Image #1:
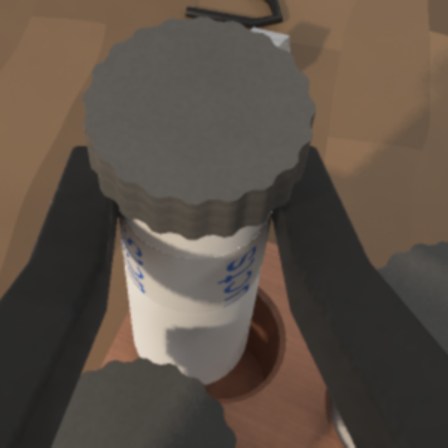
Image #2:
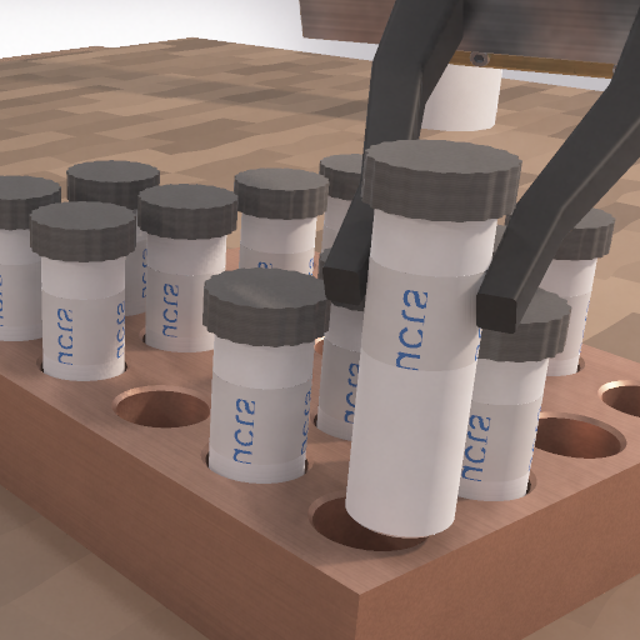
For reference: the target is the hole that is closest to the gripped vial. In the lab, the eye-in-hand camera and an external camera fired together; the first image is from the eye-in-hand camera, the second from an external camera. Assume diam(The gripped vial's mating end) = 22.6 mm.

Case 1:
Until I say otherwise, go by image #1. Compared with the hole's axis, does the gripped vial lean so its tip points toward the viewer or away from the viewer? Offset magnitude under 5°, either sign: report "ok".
ok
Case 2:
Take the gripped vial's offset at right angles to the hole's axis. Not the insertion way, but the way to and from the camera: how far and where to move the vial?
1 mm farther from the camera
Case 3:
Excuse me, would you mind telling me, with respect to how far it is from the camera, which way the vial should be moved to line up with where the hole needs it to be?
Farther from the camera
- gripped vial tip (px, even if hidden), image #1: (190, 329)
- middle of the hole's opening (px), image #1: (220, 334)
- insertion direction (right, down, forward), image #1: [0.00, 0.62, 0.79]
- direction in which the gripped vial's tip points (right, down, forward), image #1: [0.00, 0.62, 0.79]
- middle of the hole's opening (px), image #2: (369, 518)
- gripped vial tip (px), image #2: (399, 513)
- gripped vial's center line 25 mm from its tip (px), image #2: (412, 405)
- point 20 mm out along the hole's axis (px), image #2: (379, 434)
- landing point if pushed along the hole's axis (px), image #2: (397, 525)
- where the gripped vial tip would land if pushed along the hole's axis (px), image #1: (190, 335)
